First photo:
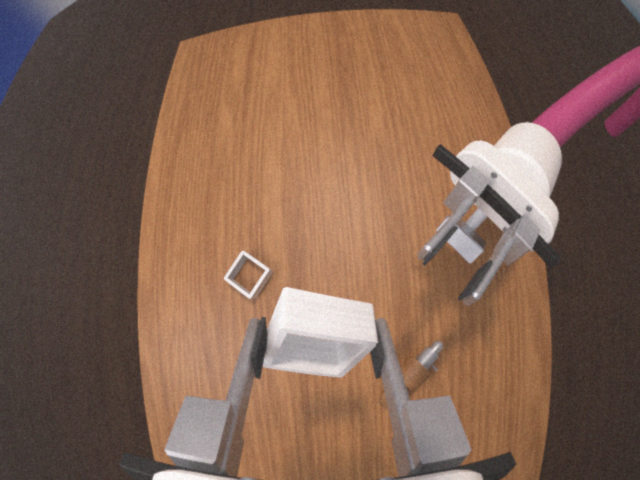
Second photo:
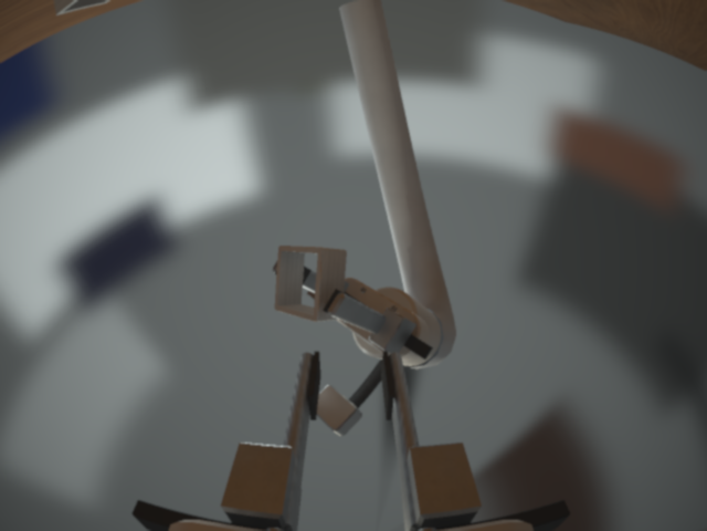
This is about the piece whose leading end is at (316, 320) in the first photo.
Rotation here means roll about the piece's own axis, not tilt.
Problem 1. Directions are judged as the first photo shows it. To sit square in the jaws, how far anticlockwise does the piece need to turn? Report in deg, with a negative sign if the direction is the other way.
+18.4
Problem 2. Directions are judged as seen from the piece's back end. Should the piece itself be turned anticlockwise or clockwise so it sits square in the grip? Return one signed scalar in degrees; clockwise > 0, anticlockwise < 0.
-18.4
